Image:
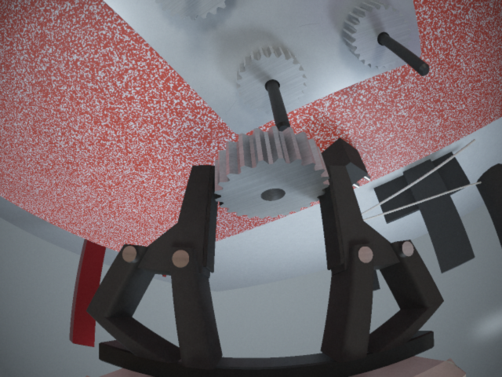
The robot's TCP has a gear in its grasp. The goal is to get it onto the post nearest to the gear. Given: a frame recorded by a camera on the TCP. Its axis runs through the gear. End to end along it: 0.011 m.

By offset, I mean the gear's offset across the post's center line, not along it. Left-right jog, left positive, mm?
-7.8 mm

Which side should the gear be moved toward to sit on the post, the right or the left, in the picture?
right

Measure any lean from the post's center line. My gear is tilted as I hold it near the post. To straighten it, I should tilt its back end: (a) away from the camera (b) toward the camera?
b

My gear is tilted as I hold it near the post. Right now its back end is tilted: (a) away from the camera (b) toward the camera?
a
